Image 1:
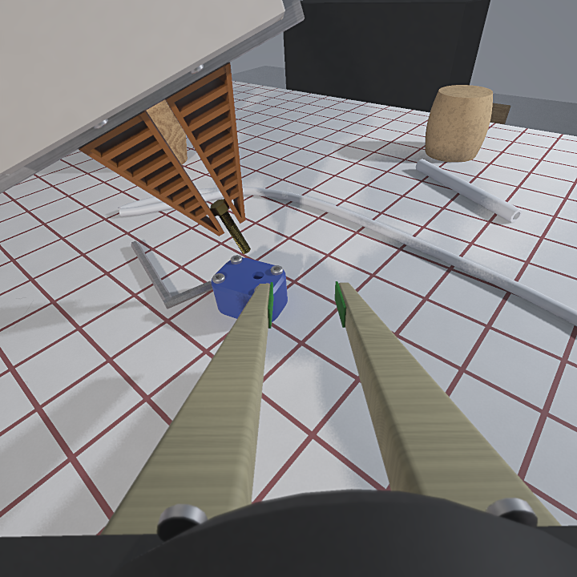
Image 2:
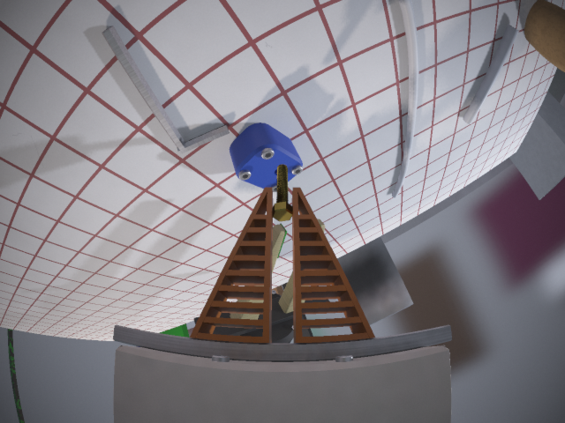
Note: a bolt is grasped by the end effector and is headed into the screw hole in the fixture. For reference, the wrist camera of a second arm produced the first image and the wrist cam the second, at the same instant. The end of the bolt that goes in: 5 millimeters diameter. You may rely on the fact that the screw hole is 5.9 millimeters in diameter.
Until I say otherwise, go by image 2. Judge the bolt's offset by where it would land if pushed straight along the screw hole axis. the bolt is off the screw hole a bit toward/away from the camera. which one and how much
toward, 12 mm
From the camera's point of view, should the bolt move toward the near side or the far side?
Toward the far side.
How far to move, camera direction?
12 mm away from the camera.
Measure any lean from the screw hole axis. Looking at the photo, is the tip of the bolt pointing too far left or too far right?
It's pointing too far right.
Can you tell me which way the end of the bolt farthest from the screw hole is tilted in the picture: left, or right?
Left
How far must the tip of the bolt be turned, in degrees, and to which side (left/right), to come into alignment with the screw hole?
16 degrees, left
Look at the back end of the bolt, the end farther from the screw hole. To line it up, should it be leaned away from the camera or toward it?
Away
